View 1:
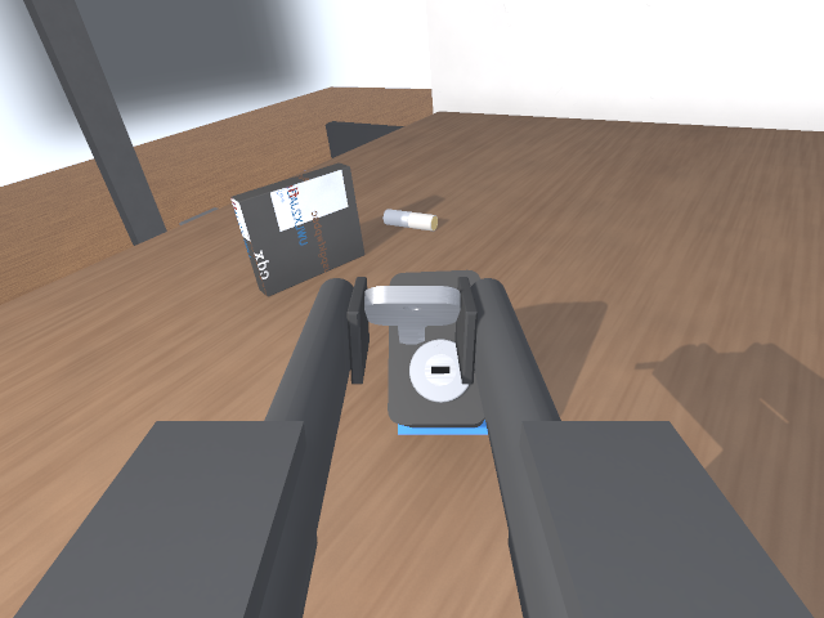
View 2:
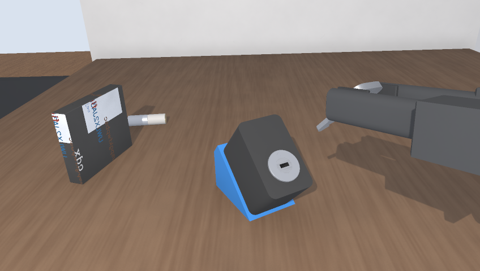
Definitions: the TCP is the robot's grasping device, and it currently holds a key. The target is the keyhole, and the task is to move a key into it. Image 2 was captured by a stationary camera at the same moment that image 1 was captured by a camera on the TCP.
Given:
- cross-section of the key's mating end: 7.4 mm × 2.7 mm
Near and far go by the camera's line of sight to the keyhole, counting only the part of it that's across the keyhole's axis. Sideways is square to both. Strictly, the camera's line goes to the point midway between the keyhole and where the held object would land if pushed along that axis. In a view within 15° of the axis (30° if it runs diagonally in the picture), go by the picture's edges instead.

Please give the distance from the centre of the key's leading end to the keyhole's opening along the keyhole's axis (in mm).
62
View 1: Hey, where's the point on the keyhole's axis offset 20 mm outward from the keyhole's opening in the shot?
(436, 362)
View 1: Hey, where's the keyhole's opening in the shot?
(440, 370)
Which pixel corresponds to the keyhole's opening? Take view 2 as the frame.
(284, 165)
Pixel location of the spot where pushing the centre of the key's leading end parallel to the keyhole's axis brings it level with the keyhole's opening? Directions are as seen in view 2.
(280, 166)
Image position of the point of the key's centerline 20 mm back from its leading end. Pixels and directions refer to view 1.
(412, 324)
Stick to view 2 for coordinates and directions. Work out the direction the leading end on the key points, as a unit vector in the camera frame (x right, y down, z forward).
[-0.39, 0.47, 0.79]
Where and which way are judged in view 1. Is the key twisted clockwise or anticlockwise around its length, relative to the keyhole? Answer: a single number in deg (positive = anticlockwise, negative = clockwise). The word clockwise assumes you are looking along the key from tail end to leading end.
0
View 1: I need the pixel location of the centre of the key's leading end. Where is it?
(412, 340)
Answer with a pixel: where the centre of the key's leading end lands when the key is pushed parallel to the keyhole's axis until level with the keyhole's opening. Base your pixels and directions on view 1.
(431, 369)
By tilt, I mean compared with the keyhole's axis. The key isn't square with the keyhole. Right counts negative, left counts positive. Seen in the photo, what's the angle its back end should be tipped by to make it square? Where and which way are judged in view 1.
7°
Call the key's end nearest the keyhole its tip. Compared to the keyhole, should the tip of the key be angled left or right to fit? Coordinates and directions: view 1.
Right.
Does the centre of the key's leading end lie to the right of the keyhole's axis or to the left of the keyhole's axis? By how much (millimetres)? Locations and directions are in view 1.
4 mm left
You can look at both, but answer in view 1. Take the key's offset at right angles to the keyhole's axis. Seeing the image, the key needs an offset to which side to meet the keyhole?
The right
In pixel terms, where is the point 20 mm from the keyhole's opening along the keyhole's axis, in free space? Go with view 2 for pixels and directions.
(295, 154)
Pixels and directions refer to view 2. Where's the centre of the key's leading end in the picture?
(318, 129)
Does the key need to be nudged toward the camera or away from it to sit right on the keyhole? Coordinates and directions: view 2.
Away from it
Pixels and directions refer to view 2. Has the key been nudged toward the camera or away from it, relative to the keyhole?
Toward it
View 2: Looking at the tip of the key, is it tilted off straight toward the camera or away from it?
Toward
